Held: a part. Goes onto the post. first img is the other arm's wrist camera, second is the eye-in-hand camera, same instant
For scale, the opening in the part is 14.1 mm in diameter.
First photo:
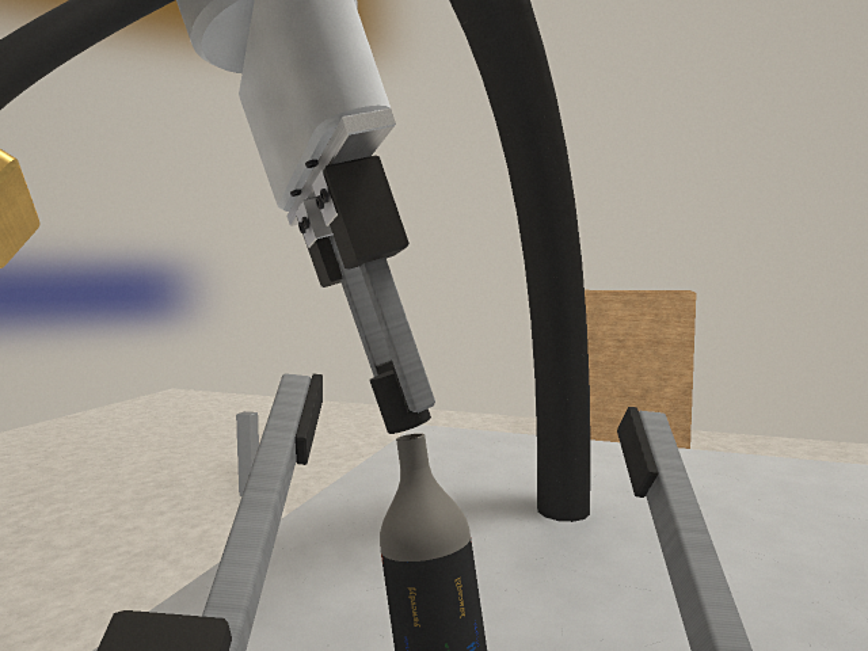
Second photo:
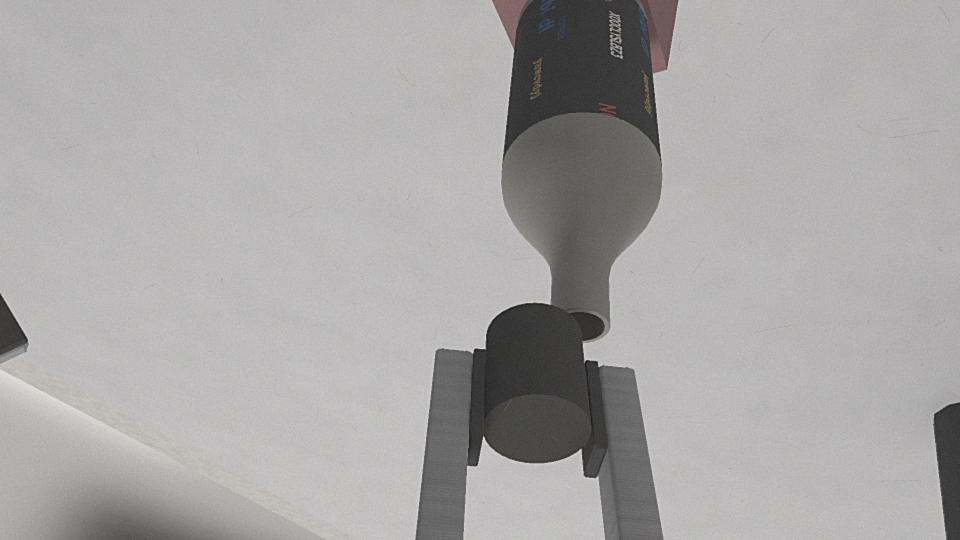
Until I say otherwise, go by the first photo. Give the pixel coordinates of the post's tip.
[410, 436]
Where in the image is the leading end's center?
[409, 425]
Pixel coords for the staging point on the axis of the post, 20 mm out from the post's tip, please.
[403, 389]
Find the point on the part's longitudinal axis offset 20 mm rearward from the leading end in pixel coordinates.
[393, 378]
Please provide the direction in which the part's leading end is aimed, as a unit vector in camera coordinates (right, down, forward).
[0.33, 0.95, 0.03]
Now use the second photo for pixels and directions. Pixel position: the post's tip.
[580, 326]
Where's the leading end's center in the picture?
[533, 337]
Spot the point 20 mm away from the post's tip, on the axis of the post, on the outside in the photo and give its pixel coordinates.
[579, 413]
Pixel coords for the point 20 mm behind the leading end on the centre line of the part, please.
[536, 417]
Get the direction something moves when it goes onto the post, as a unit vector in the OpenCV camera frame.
[0.09, -0.76, 0.64]
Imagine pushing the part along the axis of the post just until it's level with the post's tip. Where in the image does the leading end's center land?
[535, 311]
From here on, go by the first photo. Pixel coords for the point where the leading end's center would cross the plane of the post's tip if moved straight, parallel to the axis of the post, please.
[411, 440]
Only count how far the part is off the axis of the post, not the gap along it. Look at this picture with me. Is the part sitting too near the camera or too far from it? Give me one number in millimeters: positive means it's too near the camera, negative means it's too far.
+10.3 mm
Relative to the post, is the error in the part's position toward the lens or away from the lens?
Toward the lens
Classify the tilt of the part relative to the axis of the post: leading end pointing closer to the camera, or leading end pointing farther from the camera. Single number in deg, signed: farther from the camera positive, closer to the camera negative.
2
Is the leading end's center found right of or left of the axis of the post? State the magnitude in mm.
Right, 0.3 mm
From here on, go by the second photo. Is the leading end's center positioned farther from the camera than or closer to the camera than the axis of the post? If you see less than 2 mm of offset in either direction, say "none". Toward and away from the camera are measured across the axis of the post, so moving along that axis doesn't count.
Closer
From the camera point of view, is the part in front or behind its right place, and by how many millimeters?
In front, 4.8 mm
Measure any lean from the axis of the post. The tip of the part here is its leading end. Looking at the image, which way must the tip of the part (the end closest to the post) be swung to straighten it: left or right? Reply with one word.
right
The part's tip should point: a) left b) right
b
